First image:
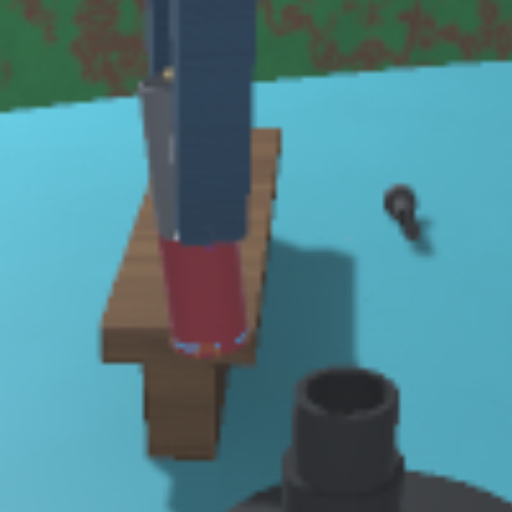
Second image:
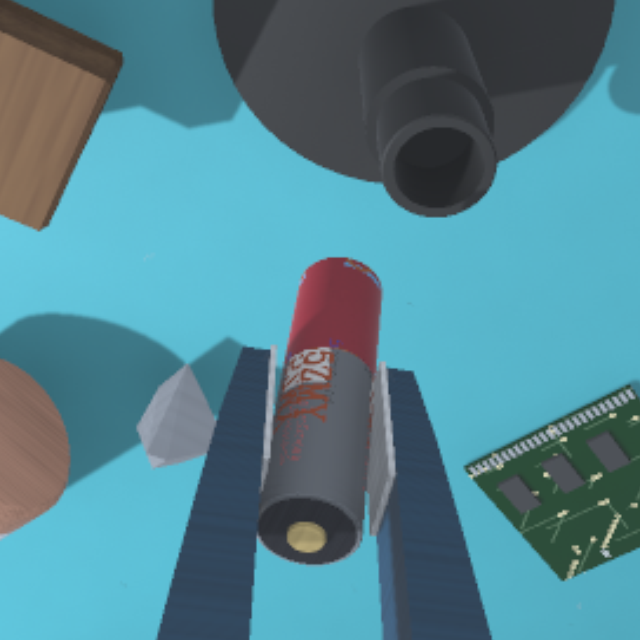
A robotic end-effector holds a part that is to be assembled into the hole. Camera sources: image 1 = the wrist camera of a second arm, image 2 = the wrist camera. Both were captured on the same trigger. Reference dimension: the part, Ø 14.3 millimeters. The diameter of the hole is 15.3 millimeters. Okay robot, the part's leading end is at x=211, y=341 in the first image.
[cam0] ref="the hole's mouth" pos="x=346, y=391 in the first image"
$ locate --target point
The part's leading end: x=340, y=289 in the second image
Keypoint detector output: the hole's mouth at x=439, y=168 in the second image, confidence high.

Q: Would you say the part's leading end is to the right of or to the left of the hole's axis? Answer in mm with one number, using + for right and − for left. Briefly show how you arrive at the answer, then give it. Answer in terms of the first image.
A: Tip at x=211, y=341, hole at x=346, y=391
Gap along the axis ≈ 6.6 mm
Pushed straight in, it lands at x=211, y=373
Its miss has a component of 135.1 px left
Scale that way ≈ 5.42 px/mm
Offset = 135.1 / 5.42 = 24.9 mm
Answer: -24.9
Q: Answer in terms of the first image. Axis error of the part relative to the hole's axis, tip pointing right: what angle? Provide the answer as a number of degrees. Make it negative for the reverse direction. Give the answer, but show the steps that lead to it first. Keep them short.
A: Tip at x=211, y=341
10 mm back along its center line: x=204, y=292
If it were straight, that would be at x=210, y=293
The difference has a component of 5.6 px left
At about 5.52 px/mm, that's 5.6 / 5.52 = 1.0 mm
Its rear end leans asin(1.0 / 10) = 6° that way, so its tip points right
Answer: +6
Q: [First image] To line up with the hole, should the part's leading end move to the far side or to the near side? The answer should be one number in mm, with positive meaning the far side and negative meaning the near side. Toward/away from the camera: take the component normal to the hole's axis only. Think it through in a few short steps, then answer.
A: The first image: tip at x=211, y=341, hole at x=346, y=391
The second image: tip at x=340, y=289, hole at x=439, y=168
Let g be the gap along the axis, d the offset away from the first image's camera, and s the offset to the right in the first image
s ≈ -24.9 mm
In the first image it looks 8.1 mm out along the axis: 0.86 g + 0.52 d + 0.03 s = 8.1
In the second image it looks 16.3 mm out along the axis: 0.48 g - 0.57 d - 0.67 s = 16.3
Solving: g = 6.5 mm, d = 6.2 mm
Answer: -6.2
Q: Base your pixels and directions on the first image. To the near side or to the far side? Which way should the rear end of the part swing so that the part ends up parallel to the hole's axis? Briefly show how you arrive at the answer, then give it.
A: If it were straight, the part would be seen about 61° from end-on
It's seen about 65° from end-on
Its rear end leans 65 - 61 = 4° to the far side, so its tip points to the near side
Answer: Near side
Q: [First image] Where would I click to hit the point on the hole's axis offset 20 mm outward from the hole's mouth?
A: x=350, y=293
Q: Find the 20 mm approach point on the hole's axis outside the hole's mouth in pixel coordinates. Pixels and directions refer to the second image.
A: x=453, y=231
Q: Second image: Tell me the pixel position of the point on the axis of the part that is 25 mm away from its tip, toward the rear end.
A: x=326, y=393
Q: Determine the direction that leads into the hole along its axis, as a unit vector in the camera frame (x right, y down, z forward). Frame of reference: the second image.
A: [0.00, -0.51, 0.86]
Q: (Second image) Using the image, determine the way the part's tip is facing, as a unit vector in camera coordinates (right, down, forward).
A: [0.10, -0.56, 0.82]
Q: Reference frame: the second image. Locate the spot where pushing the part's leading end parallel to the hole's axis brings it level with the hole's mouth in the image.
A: x=340, y=267
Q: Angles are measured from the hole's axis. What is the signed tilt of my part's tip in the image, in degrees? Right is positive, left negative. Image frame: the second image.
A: 6°
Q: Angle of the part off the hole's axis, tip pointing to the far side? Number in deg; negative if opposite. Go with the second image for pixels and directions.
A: -3
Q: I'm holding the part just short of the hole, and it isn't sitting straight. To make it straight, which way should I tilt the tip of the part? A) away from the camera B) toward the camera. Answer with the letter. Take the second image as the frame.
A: A
